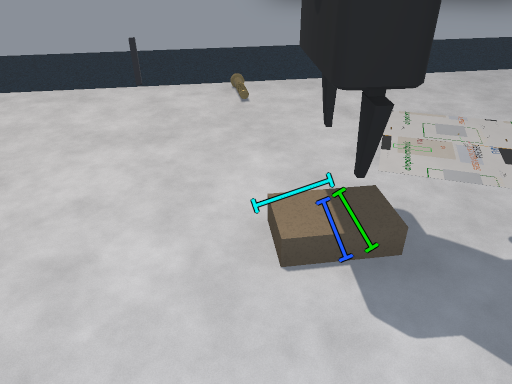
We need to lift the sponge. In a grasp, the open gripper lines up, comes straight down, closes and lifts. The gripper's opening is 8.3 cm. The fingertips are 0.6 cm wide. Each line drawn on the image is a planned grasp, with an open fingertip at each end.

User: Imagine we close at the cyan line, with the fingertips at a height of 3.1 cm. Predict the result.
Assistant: The fingers miss it, and close on air.
